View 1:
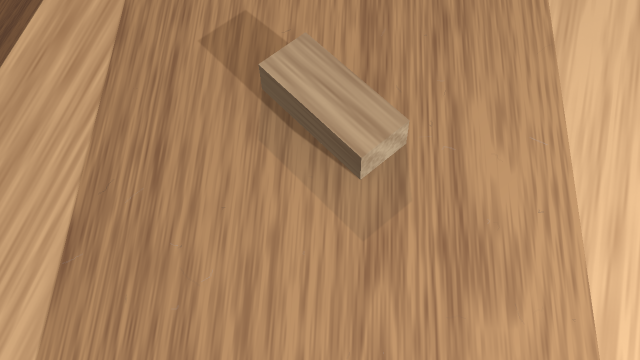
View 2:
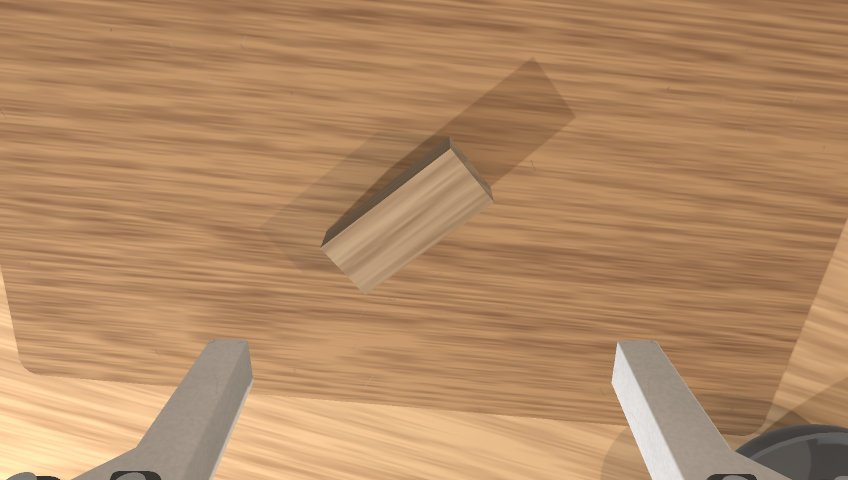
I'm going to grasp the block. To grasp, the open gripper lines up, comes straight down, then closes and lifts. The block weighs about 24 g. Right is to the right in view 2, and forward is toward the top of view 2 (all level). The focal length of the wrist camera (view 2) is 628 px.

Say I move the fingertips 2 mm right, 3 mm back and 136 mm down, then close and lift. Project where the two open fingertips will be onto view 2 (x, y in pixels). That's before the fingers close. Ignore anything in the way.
(346, 164) and (527, 164)

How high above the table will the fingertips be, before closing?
25 mm

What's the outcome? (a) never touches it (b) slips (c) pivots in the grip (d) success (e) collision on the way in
a

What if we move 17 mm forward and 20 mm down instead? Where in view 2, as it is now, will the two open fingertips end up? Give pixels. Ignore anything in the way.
(266, 242) and (599, 242)

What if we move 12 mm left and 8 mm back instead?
(194, 392) and (548, 393)
